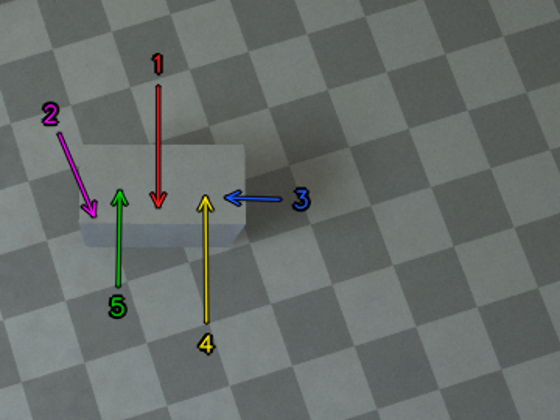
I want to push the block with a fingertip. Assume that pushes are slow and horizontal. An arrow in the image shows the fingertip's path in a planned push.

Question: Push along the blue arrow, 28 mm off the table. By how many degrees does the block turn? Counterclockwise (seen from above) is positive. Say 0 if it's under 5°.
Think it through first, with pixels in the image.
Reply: The push goes from [279, 199] to [226, 197].
In the image, it goes mostly left.
The center of mass is at [159, 199]. Projected to the push's height, it's at [160, 194].
The push's line passes through the center of mass.
Pushing left, through the center of mass, slides it with almost no turn.
Answer: 0
